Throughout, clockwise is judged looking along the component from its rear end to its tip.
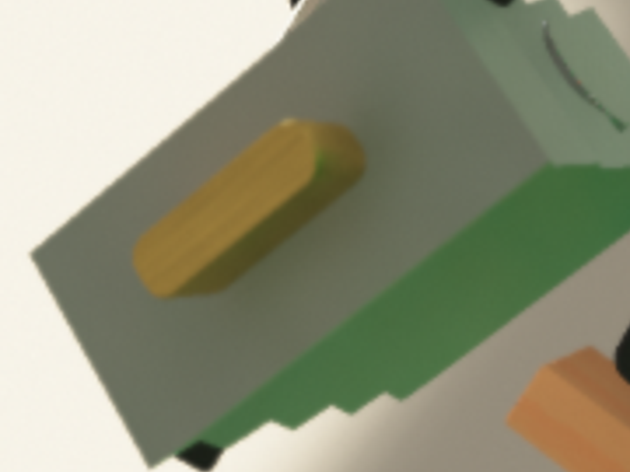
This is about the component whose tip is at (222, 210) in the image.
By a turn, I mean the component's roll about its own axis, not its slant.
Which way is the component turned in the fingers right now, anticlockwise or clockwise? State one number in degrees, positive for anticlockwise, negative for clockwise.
19
